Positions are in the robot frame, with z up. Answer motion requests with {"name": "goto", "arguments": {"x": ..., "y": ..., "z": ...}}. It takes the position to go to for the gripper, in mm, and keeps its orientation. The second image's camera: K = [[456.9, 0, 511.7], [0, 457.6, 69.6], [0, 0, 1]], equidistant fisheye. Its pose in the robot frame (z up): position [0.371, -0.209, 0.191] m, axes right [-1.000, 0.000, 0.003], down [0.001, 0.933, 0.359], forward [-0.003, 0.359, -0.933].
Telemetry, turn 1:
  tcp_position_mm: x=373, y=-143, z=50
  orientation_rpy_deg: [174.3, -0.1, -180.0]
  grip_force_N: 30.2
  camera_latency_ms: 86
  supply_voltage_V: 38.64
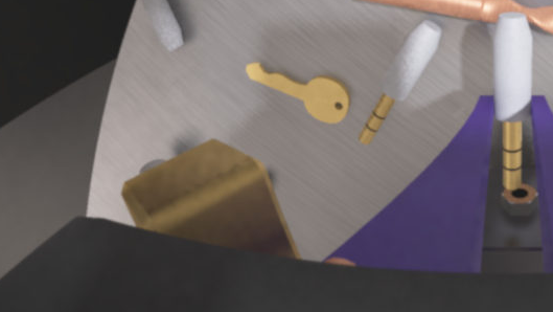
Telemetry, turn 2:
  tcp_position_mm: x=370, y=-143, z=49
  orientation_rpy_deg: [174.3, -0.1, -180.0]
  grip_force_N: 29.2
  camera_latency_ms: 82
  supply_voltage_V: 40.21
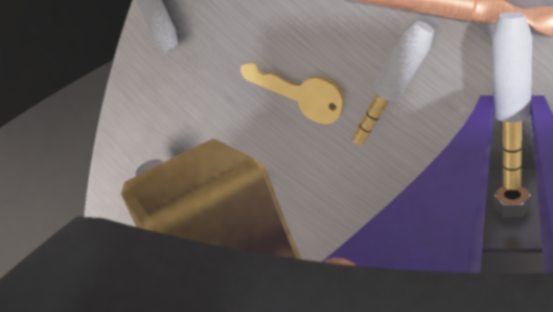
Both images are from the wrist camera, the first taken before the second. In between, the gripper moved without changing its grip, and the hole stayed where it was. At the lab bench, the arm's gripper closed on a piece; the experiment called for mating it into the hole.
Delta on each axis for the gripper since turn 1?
x=-3, y=0, z=-1
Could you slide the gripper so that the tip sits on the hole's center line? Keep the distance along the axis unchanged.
{"name": "goto", "arguments": {"x": 370, "y": -143, "z": 45}}
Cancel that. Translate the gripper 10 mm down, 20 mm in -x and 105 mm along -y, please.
{"name": "goto", "arguments": {"x": 350, "y": -248, "z": 39}}
